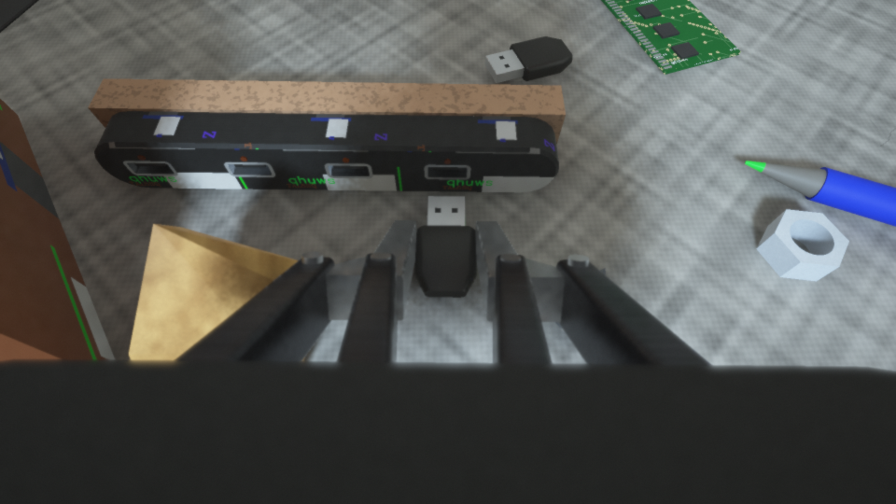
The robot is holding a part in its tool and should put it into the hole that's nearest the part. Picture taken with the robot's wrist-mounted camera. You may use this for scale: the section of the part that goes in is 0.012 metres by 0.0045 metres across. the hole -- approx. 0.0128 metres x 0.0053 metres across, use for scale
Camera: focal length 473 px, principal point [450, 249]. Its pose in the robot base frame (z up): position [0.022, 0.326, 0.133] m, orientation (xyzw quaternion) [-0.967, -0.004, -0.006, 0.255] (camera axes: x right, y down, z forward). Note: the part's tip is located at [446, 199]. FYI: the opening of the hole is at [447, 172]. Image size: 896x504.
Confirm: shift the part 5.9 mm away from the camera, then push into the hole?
Not yet. That move goes the wrong way. Move the part 5.9 mm toward the camera. Then guide it straight in.
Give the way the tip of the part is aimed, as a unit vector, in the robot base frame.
[0.00, 1.00, 0.00]
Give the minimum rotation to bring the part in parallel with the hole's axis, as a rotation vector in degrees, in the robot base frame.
[0, 0, 0]
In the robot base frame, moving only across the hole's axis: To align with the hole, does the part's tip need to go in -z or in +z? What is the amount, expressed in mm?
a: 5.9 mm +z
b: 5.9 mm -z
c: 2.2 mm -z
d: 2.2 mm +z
a
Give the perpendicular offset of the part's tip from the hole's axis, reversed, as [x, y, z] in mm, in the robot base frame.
[0.2, 0.0, 5.9]
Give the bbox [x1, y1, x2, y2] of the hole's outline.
[427, 166, 467, 177]
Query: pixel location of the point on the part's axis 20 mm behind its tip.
[445, 253]
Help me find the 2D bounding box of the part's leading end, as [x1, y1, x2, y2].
[427, 195, 465, 204]
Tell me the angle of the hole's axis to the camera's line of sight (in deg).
51.1
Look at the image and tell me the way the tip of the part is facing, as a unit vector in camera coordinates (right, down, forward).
[0.00, -0.87, 0.50]
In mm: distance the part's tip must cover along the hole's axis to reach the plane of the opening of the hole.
6.7 mm
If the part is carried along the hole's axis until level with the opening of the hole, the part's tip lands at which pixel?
[446, 183]
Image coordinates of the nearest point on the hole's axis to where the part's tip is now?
[447, 189]
